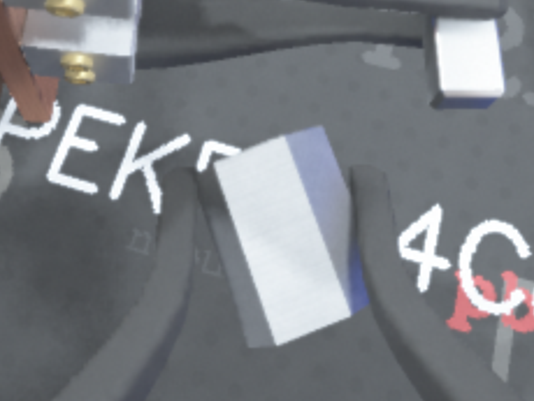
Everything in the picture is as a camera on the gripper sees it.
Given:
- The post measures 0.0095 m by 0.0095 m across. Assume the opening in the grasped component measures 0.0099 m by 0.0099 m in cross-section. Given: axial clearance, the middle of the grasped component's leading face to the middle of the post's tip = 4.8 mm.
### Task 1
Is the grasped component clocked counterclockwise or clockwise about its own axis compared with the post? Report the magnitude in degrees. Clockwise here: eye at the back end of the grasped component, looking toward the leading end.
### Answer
9° counterclockwise
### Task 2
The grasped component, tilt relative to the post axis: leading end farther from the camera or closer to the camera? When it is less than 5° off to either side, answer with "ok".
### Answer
closer
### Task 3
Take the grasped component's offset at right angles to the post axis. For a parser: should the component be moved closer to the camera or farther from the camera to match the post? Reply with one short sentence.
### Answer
It should be moved closer to the camera.
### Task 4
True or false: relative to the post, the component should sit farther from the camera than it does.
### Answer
False
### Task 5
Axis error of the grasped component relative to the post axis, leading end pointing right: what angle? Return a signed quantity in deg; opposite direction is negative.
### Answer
-19
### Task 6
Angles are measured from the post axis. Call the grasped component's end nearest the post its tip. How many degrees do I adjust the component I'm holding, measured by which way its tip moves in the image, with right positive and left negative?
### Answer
19°
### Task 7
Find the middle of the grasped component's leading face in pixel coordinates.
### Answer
(256, 150)
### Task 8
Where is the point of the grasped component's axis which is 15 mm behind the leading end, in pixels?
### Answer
(292, 248)
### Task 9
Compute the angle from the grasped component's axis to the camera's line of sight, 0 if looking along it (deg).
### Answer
86
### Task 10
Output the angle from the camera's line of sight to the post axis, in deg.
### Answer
77
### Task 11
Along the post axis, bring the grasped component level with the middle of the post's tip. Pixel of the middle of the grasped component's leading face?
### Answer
(256, 118)
